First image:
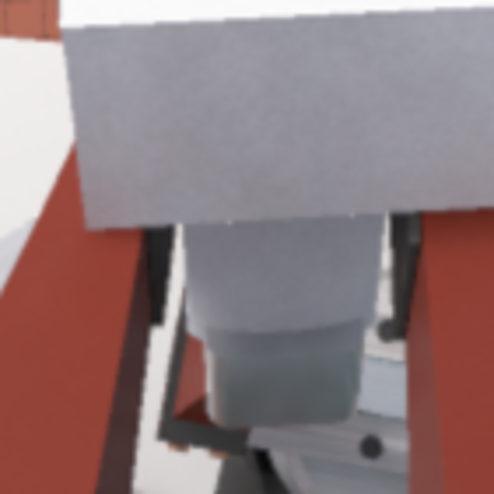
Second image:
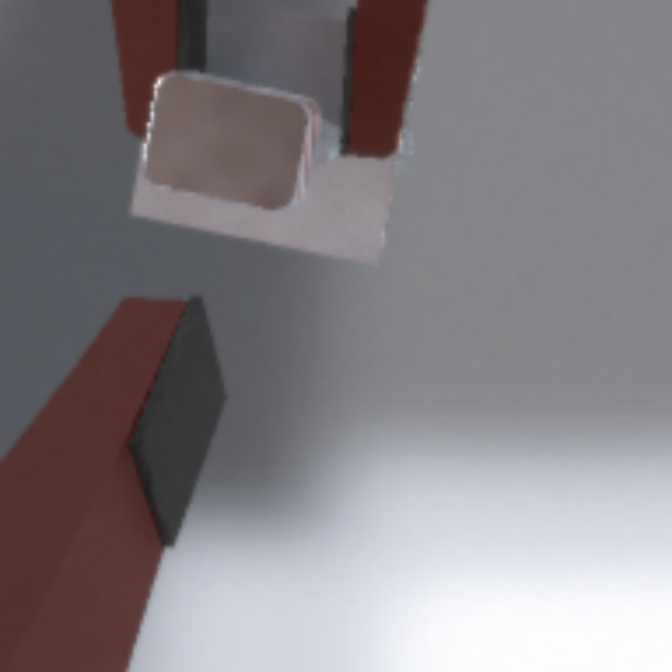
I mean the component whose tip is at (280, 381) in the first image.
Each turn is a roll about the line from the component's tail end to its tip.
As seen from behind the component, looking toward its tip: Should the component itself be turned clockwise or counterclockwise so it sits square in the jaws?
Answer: Clockwise

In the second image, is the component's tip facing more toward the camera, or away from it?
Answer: Toward
